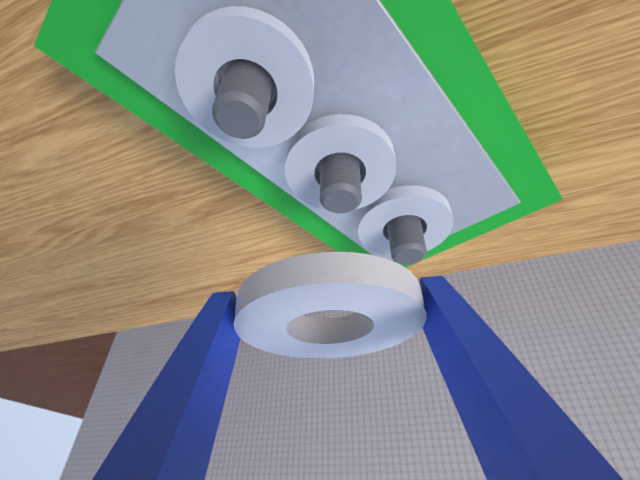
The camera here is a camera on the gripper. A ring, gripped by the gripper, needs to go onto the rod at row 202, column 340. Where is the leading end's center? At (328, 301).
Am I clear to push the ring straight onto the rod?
Not yet. Tilt the ring's back end 3° left and 3° closer to the camera, pivoting on its leading end. Move the ring 4.8 mm right and 20.5 mm farther from the camera. Then guide it straight on.
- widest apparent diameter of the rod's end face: 33 px
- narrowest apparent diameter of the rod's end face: 23 px
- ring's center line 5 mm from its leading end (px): (329, 317)
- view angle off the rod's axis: 46°
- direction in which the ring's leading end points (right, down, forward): [-0.03, -0.81, 0.58]
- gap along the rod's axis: 60.0 mm
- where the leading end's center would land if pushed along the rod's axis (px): (328, 165)
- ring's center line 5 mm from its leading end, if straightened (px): (328, 317)
